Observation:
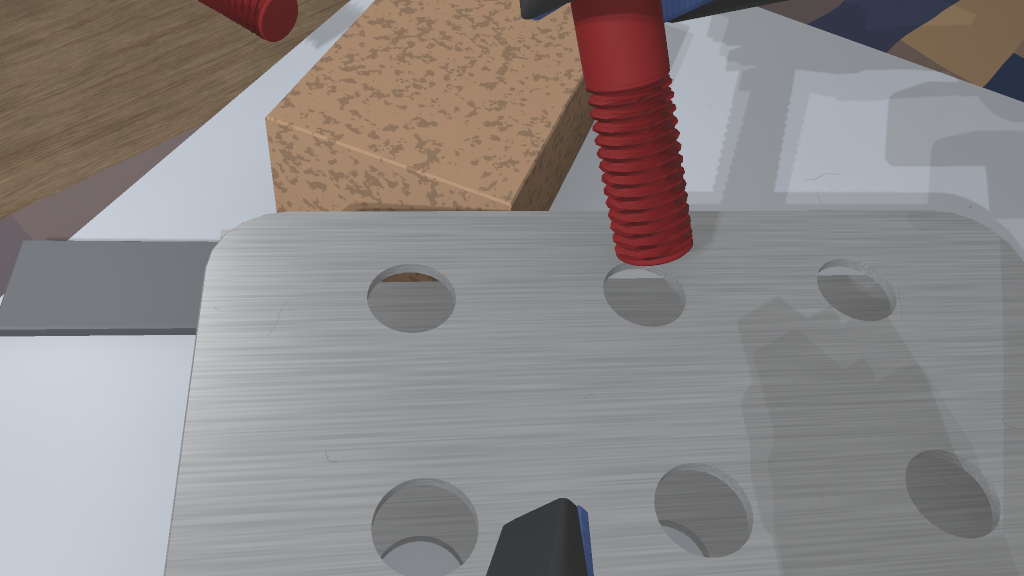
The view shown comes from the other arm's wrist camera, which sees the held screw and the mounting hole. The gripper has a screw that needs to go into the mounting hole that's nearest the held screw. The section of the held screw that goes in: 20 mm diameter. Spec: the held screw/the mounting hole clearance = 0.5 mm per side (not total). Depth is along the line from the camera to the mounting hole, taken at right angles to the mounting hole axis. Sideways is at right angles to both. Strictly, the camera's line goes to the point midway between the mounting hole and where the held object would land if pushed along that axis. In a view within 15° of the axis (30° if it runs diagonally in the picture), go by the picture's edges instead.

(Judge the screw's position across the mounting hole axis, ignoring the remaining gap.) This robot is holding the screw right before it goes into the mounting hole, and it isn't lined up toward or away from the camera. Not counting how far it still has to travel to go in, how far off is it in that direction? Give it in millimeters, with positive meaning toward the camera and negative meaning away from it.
-8 mm

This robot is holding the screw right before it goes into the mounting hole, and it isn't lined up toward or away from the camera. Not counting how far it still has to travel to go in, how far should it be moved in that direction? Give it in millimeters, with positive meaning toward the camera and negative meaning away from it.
+8 mm

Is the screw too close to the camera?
No.

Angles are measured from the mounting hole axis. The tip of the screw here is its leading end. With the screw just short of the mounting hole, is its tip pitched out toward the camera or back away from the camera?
Out toward the camera

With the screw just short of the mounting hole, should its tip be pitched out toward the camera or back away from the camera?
Back away from the camera

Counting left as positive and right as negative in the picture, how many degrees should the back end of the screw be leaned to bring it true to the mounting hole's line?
-26°

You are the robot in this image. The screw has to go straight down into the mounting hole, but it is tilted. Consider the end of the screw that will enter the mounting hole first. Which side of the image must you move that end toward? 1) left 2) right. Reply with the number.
1

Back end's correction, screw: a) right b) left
a
